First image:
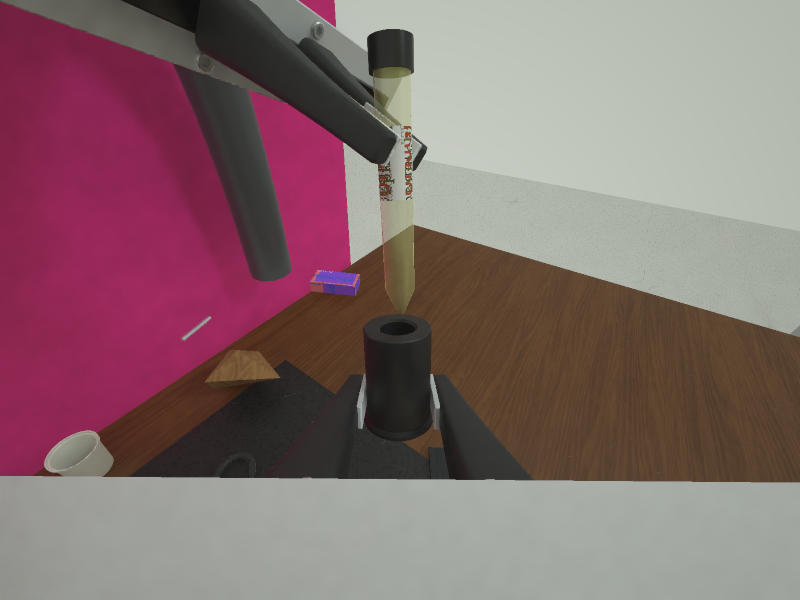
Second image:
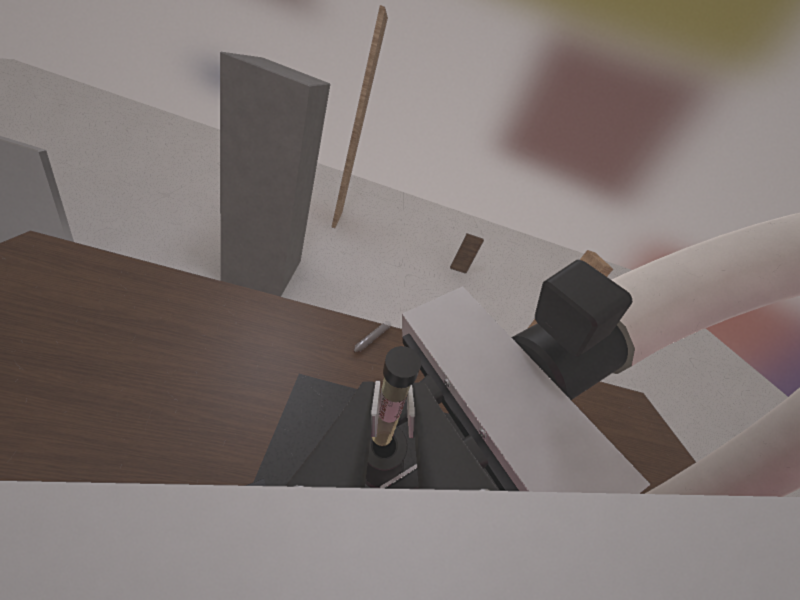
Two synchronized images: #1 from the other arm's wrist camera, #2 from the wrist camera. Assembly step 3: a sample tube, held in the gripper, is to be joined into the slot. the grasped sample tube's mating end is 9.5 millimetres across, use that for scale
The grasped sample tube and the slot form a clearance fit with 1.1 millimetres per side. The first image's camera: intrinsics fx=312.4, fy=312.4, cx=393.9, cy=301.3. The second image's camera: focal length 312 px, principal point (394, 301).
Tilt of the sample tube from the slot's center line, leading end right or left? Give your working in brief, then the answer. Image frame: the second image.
Leading end at (380, 441)
50 mm back along its center line: (393, 394)
If it were straight, that would be at (385, 394)
The difference has a component of 8.3 px right
At about 2.72 px/mm, that's 8.3 / 2.72 = 3.1 mm
Its rear end leans asin(3.1 / 50) = 4° that way, so its leading end points left
So: left
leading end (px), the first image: (400, 312)
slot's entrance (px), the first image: (397, 326)
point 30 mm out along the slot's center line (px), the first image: (396, 235)
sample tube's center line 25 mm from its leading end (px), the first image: (398, 237)
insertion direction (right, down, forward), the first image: [0.02, 0.94, 0.34]
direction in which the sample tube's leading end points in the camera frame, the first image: [0.04, 0.92, 0.39]
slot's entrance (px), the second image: (384, 444)
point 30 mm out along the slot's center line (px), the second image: (387, 421)
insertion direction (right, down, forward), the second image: [-0.07, 0.67, 0.74]
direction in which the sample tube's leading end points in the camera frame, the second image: [-0.13, 0.67, 0.73]
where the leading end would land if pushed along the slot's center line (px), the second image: (379, 444)
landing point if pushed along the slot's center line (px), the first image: (401, 324)

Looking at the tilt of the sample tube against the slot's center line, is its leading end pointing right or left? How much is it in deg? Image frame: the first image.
2° right

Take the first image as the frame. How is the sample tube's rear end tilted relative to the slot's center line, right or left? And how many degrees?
2° left
